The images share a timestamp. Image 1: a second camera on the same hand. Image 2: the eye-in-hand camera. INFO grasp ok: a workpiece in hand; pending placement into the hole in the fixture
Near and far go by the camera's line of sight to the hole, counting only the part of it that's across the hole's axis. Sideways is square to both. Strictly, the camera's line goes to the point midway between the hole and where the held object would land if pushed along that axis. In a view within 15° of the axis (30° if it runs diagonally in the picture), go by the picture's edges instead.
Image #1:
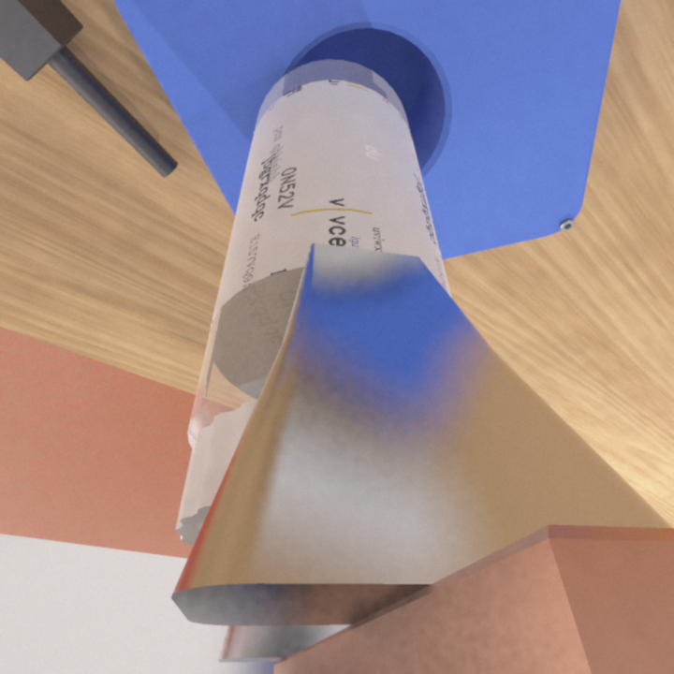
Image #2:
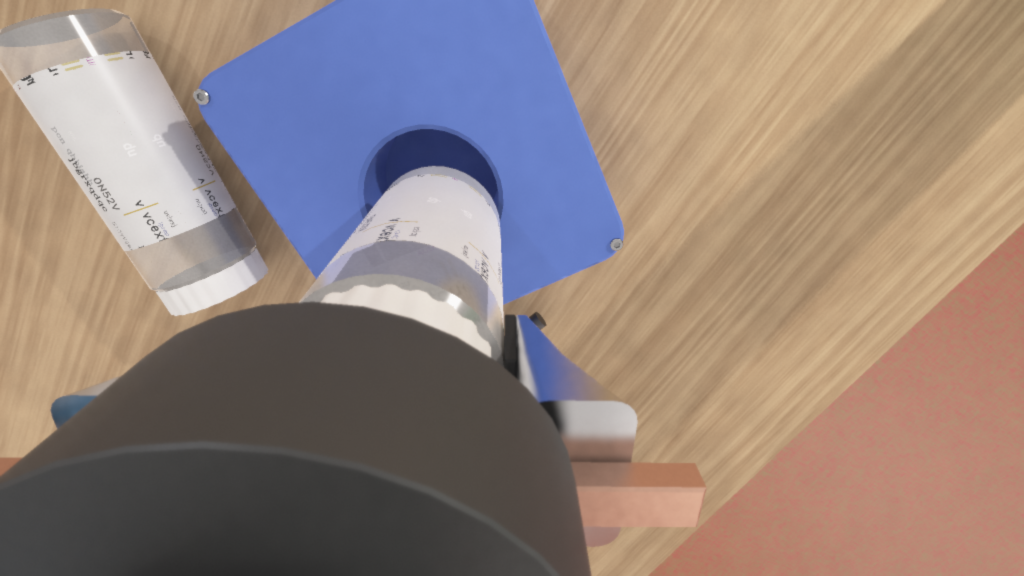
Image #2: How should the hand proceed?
Move the workpiece 6.8 mm left and 7.0 mm closer to the camera. Then slide it straight in.
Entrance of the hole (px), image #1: (362, 128)
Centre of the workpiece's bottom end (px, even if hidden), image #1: (332, 142)
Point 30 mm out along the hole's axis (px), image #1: (368, 180)
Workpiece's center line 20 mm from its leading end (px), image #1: (332, 177)
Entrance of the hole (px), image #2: (430, 199)
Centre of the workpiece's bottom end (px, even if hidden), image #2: (439, 226)
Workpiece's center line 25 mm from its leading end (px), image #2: (432, 248)
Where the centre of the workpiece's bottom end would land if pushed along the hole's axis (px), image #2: (440, 222)
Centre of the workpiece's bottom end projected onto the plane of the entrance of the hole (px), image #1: (332, 134)

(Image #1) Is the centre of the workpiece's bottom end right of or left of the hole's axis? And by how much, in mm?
9.7 mm left

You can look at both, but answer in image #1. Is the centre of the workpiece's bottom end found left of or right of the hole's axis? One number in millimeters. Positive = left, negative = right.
9.7
